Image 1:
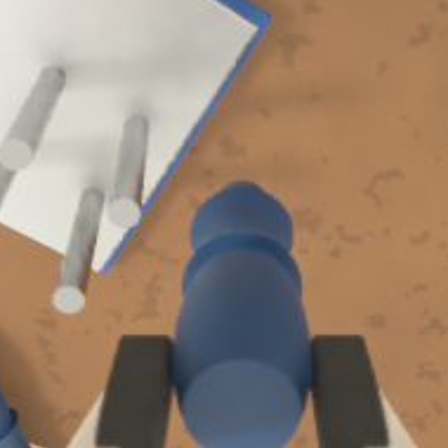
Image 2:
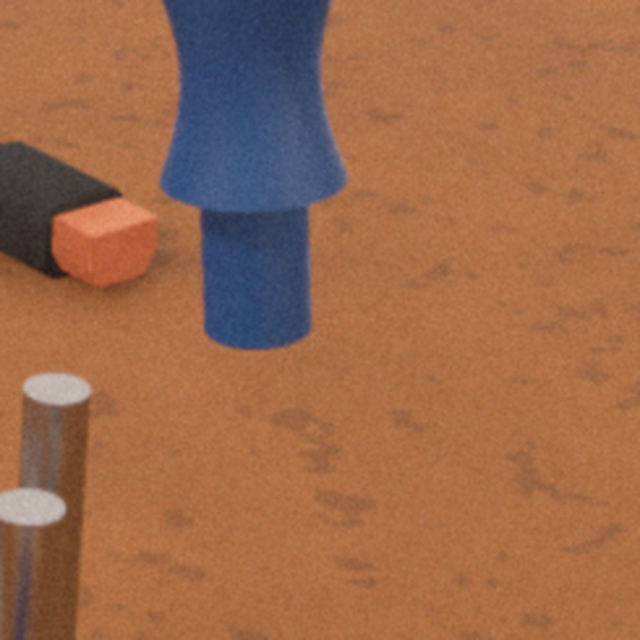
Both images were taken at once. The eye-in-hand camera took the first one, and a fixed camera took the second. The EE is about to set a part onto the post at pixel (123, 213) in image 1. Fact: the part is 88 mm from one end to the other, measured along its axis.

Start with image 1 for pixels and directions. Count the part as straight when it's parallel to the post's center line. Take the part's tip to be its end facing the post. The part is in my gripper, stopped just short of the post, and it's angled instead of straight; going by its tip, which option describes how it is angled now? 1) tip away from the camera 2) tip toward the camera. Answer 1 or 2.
1

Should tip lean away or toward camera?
toward

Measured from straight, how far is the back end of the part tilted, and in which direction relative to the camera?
5°, toward the camera

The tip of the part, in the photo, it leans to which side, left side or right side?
right

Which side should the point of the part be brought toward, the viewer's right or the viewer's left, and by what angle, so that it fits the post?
The viewer's left, 4°

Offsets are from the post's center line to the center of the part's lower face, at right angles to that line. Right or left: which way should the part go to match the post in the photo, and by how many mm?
Left, 28.8 mm

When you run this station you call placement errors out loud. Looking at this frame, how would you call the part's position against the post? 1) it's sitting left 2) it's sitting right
2

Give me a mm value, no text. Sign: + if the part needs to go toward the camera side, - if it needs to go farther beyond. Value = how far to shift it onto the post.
-3.0

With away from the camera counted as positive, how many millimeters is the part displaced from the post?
-3.0 mm

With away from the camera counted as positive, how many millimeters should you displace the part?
3.0 mm
